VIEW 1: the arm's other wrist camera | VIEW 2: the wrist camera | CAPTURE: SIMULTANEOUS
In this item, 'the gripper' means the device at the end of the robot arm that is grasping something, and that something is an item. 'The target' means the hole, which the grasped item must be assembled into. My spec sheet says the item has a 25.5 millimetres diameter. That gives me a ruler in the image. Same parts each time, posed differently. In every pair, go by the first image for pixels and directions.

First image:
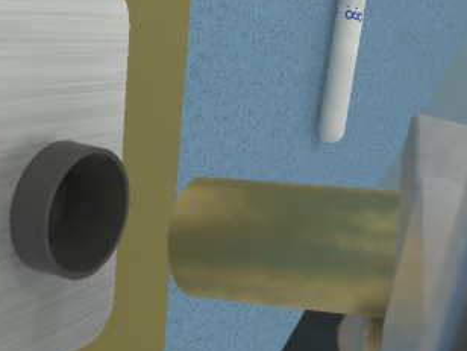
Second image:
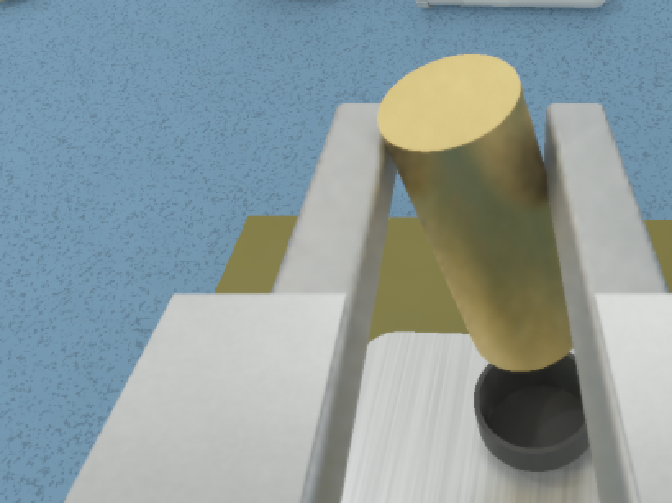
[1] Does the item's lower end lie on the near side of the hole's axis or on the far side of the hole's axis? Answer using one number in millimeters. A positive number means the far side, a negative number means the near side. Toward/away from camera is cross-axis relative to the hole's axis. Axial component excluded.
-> 2.6

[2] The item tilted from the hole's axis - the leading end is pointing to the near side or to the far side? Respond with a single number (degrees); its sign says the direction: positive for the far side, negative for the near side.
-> 3

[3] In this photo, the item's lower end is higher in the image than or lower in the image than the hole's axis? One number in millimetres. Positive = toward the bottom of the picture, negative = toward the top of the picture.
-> -0.8

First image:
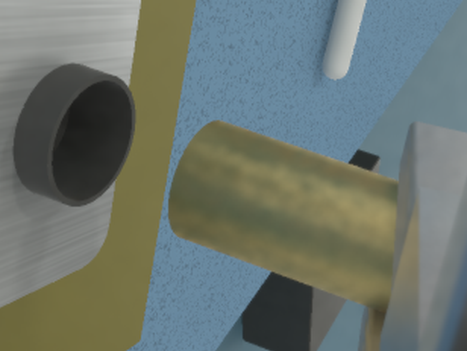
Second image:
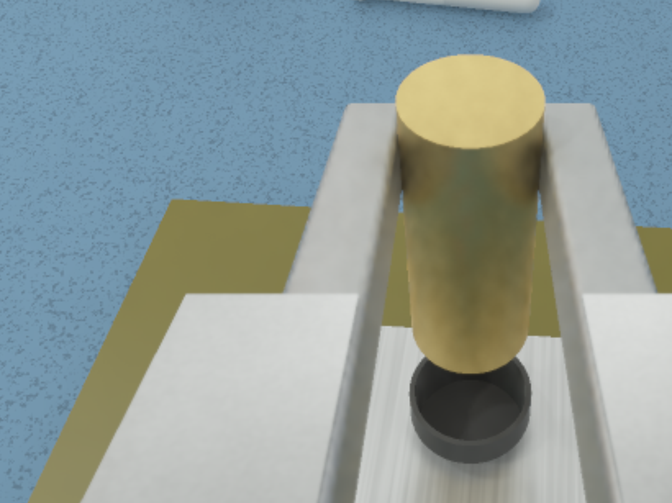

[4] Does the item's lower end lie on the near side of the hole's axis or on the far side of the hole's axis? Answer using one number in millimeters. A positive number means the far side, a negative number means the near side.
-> 0.0

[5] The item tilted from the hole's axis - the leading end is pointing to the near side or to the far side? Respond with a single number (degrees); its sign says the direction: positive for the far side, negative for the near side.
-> 0

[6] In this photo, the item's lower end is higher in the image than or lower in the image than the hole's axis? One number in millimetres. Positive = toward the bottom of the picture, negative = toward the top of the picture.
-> 0.0

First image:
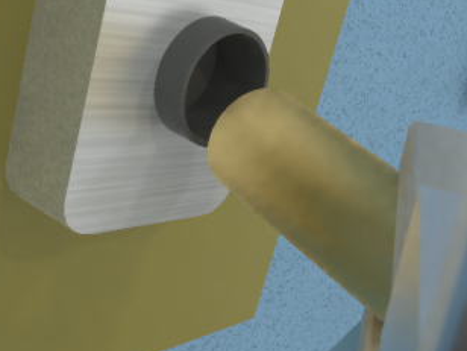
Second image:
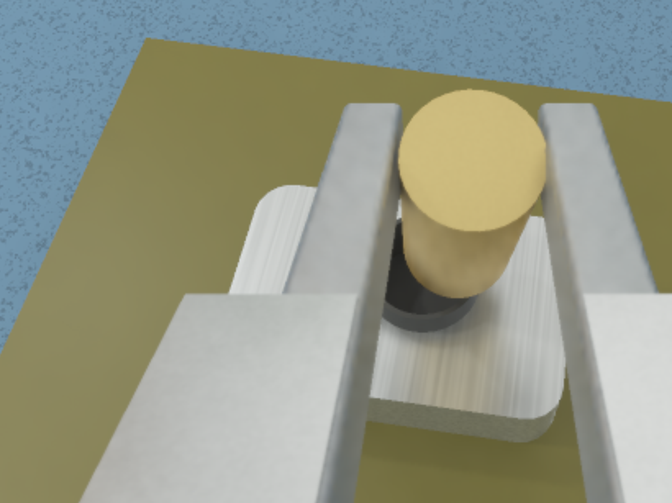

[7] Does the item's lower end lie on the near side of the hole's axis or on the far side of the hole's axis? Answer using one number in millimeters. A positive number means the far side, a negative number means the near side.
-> 3.4

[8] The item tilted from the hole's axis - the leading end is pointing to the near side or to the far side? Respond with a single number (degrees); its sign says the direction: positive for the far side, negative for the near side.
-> 12

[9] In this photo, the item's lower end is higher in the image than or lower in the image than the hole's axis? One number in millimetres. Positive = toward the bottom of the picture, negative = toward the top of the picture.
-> 7.5

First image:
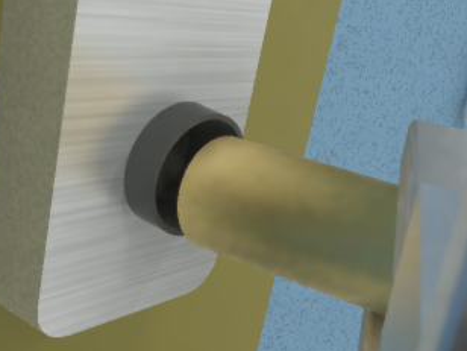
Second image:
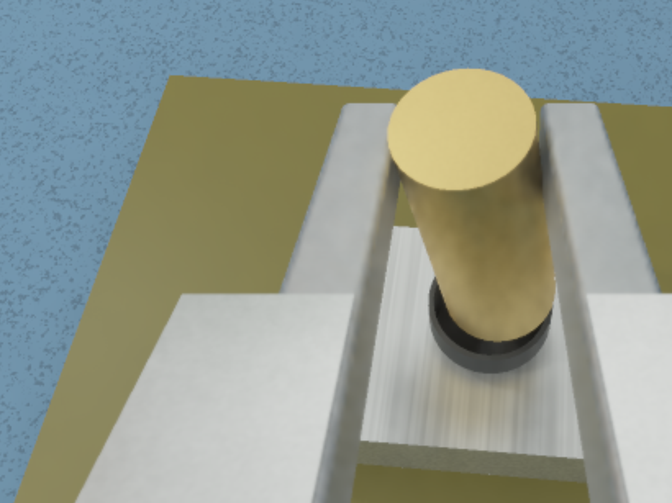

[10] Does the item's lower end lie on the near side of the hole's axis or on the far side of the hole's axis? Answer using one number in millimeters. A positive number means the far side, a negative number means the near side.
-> 1.5

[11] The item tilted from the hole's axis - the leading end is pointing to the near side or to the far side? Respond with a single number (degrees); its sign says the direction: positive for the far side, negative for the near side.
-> 4

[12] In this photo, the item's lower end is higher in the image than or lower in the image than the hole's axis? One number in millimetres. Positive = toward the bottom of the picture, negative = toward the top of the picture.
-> 1.4
